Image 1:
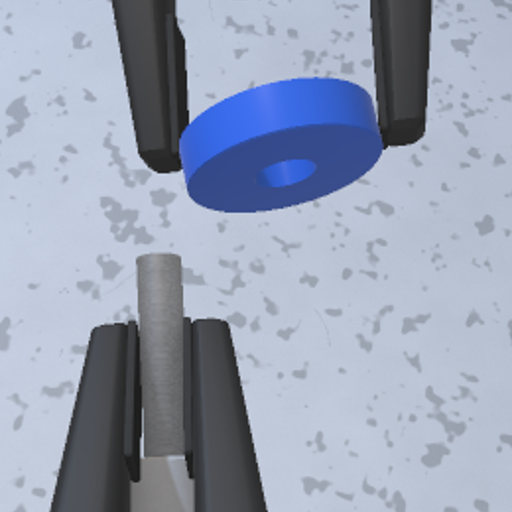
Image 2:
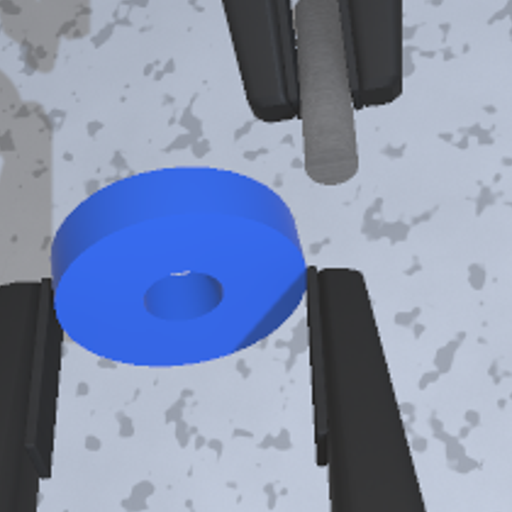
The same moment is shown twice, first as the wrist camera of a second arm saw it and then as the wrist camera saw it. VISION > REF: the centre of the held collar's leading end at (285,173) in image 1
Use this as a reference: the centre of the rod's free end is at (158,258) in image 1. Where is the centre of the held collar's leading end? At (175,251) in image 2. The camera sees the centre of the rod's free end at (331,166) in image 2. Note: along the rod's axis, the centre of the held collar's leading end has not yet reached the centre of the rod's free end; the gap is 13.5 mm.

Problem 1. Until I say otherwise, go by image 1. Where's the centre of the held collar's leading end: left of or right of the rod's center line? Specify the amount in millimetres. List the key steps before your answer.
Leading end at (285,173), rod at (158,258)
Gap along the axis ≈ 13.5 mm
Pushed straight on, it lands at (289,248)
Its miss has a component of 131.1 px right
Scale that way ≈ 5.68 px/mm
Offset = 131.1 / 5.68 = 23.1 mm
Answer: right, 23.1 mm
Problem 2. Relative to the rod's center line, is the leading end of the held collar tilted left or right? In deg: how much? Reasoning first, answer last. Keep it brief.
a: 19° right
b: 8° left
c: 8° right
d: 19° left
Leading end at (285,173)
10 mm back along its center line: (273,121)
If it were straight, that would be at (281,119)
The difference has a component of 8.1 px left
At about 5.63 px/mm, that's 8.1 / 5.63 = 1.4 mm
Its back end leans asin(1.4 / 10) = 8° that way, so its leading end points right
Answer: c
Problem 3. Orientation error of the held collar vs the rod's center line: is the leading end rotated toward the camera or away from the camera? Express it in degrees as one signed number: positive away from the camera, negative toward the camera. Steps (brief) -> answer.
Leading end at (285,173)
10 mm back along its center line: (273,121)
If it were straight, that would be at (281,119)
The difference has a component of 0.9 px away from the camera
At about 2.4 px/mm, that's 0.9 / 2.4 = 0.4 mm
Its back end leans asin(0.4 / 10) = 2° that way, so its leading end points toward the camera
Answer: -2
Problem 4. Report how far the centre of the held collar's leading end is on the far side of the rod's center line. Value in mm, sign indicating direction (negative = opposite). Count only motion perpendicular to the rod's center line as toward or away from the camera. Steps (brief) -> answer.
Image 1: leading end at (285,173), rod at (158,258)
Image 2: leading end at (175,251), rod at (331,166)
Let g be the gap along the axis, d the offset away from image 1's camera, and s the offset to the right in image 1
s ≈ 23.1 mm
In image 1 it looks 14.1 mm out along the axis: 0.97 g - 0.26 d + 0.02 s = 14.1
In image 2 it looks 9.7 mm out along the axis: 0.73 g + 0.68 d + 0.07 s = 9.7
Solving: g = 13.4 mm, d = -2.5 mm
Answer: -2.5
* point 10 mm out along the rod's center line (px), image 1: (156,204)
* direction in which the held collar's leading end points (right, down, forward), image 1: [0.19, 0.97, -0.14]
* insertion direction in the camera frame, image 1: [0.05, 0.99, -0.10]
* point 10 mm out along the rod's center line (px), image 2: (336,218)
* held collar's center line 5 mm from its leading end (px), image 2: (180,279)
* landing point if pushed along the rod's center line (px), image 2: (177,180)
